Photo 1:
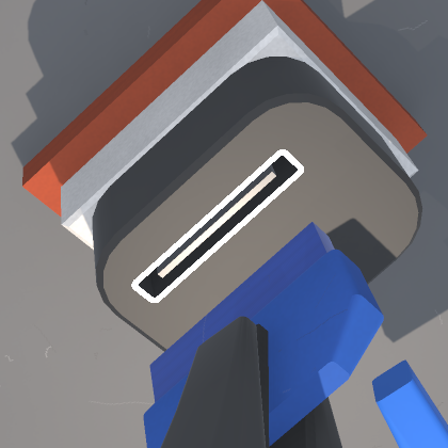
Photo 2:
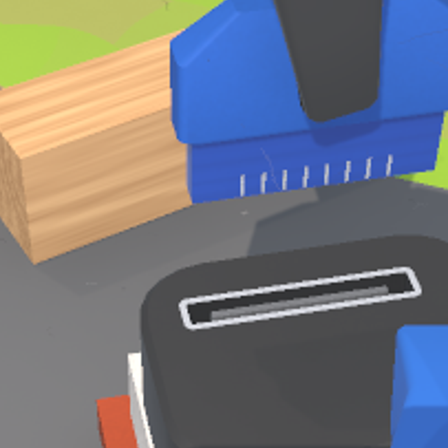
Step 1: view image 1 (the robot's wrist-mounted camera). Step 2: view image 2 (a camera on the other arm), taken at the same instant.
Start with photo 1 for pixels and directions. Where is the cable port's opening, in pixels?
(217, 227)

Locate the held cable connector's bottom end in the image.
(238, 300)

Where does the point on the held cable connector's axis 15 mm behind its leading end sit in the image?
(255, 359)

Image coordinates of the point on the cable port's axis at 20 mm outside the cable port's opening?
(235, 289)

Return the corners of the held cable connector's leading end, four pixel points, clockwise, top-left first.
(149, 364), (311, 220), (328, 236), (167, 377)

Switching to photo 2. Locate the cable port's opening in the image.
(300, 297)

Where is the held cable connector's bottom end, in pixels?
(311, 178)

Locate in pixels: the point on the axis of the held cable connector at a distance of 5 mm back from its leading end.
(313, 150)

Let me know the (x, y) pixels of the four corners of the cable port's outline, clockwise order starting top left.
(185, 304), (406, 271), (415, 291), (191, 324)

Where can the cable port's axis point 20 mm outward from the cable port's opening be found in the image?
(309, 197)

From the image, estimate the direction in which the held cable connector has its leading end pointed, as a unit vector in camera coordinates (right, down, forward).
[0.02, 0.66, 0.75]

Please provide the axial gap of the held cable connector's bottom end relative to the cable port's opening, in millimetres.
23

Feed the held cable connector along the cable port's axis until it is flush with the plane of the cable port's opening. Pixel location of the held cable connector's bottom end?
(300, 297)

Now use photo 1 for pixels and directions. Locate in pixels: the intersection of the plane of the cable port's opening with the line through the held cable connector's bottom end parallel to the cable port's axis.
(216, 227)

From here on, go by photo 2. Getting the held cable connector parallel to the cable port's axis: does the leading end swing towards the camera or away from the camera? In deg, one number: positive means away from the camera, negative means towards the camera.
0

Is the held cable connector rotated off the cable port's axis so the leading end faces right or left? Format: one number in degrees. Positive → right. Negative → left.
0

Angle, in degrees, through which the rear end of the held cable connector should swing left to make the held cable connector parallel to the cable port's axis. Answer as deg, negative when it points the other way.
0

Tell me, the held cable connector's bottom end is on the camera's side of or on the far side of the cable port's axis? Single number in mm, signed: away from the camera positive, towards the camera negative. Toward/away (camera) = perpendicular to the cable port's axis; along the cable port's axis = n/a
0
